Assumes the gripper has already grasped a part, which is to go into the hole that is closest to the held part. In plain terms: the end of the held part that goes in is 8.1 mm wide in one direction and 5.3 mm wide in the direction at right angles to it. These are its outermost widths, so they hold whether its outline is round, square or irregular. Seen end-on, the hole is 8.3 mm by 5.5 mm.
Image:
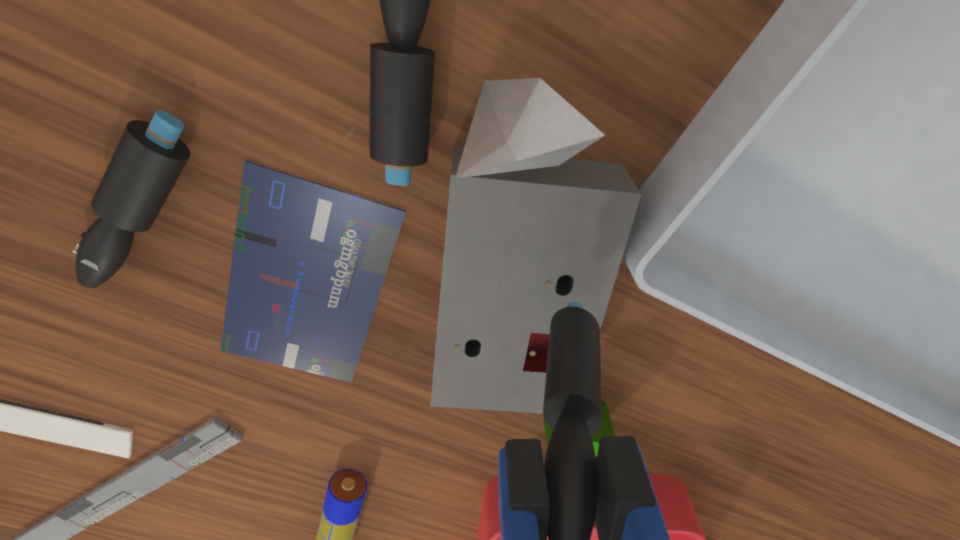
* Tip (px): (575, 311)
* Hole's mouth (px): (564, 285)
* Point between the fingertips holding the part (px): (566, 471)
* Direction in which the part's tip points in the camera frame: [0.17, -0.60, 0.78]
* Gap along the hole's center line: 10.0 mm
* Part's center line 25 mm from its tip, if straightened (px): (591, 366)
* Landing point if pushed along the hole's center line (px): (570, 292)
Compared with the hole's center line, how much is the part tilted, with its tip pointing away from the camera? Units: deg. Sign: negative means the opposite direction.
-1
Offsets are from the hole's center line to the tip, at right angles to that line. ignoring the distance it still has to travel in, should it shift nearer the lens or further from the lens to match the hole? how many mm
nearer the lens, 3.3 mm
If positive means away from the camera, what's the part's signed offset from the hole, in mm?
+3.3 mm
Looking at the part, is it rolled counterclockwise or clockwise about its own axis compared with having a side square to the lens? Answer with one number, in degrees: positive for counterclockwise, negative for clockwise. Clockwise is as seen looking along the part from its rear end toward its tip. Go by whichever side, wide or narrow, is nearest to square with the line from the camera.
+13
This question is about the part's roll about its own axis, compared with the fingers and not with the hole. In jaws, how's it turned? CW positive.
-17°
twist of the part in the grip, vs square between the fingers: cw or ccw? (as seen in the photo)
ccw
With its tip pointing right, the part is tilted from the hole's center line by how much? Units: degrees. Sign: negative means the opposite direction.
+12
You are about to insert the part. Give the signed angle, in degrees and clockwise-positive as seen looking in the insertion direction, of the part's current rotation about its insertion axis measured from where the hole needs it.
-24°
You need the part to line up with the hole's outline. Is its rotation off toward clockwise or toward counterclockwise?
It's off toward counterclockwise.
